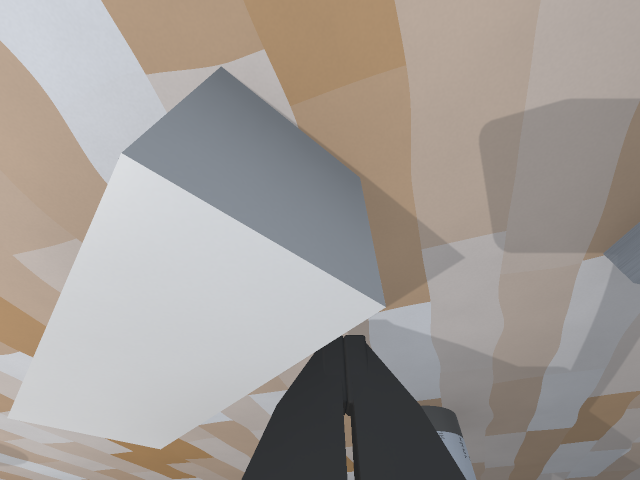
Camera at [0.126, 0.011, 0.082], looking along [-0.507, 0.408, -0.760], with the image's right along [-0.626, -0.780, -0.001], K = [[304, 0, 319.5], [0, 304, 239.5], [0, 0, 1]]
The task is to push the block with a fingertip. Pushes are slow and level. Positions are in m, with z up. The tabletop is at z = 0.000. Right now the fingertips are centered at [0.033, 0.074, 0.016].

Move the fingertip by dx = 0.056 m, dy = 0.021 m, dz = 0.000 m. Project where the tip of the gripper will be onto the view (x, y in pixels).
[195, 294]

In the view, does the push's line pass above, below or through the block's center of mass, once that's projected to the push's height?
Below it

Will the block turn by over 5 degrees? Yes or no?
Yes

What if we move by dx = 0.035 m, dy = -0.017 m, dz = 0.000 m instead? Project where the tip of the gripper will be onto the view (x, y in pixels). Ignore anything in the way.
[323, 280]

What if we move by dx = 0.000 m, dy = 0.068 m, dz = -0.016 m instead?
[238, 359]
